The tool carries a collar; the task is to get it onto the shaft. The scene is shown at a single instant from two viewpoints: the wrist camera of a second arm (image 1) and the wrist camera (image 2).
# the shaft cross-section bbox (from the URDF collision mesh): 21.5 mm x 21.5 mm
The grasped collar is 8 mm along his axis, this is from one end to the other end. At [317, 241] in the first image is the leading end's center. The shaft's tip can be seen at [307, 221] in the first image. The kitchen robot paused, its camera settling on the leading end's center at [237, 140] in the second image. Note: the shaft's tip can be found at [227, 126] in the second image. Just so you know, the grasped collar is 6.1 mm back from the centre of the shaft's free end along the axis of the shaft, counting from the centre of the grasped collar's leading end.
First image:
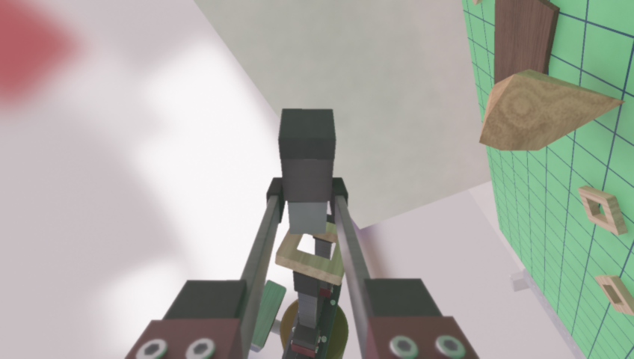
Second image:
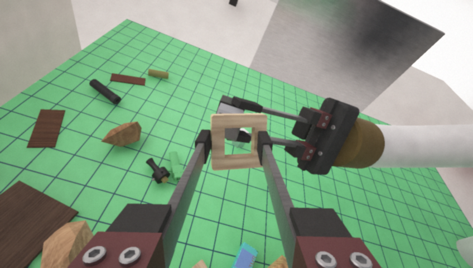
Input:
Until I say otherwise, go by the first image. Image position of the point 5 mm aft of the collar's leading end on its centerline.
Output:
[316, 246]
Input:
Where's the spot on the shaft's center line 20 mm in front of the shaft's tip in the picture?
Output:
[307, 239]
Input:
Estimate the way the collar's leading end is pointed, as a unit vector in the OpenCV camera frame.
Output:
[0.16, -0.83, -0.54]
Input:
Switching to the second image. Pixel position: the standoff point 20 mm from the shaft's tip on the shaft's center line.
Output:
[225, 133]
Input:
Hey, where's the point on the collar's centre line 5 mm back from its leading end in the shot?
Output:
[238, 141]
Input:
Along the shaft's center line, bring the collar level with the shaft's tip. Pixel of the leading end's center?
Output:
[237, 137]
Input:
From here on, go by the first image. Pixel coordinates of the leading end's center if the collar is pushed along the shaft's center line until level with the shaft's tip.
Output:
[317, 235]
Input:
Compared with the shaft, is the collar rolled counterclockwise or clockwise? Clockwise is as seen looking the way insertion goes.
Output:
counterclockwise
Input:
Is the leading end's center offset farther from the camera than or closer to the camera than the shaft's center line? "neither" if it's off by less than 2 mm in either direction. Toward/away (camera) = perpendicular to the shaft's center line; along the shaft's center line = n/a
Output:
closer
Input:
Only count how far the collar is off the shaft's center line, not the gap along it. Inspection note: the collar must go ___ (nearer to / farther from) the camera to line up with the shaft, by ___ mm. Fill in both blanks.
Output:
Farther from, 10 mm
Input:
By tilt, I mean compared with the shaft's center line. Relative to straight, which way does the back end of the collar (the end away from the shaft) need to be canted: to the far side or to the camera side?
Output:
Far side
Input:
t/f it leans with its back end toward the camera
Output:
true
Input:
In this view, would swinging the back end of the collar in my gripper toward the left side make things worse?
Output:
Yes
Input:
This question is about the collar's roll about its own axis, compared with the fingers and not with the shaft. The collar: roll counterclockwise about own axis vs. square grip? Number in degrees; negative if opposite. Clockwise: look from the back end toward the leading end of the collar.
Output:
1
